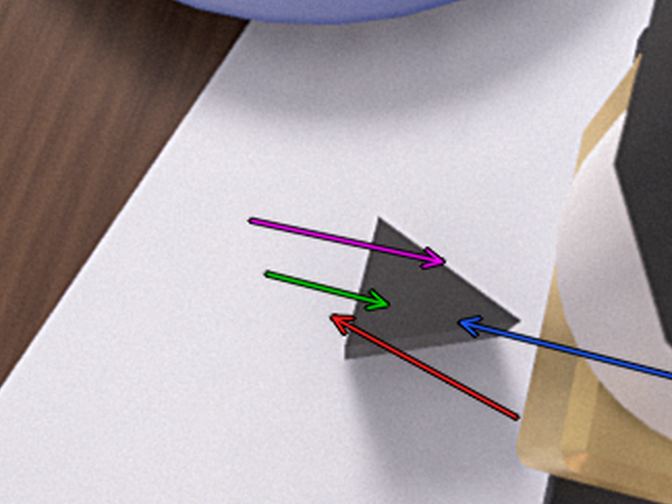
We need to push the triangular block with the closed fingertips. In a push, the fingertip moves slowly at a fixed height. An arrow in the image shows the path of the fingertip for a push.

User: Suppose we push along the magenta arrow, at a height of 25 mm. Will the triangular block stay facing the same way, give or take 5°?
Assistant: No
